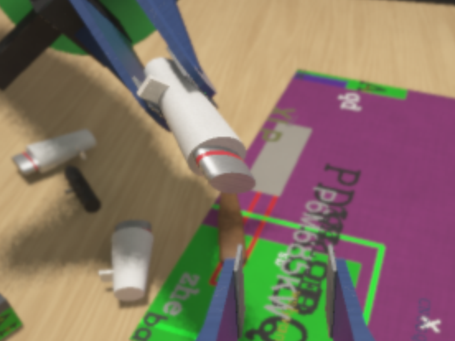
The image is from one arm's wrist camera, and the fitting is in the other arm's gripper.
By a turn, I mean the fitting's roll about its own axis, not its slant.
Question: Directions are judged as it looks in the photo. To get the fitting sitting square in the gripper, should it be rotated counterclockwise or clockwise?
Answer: Clockwise
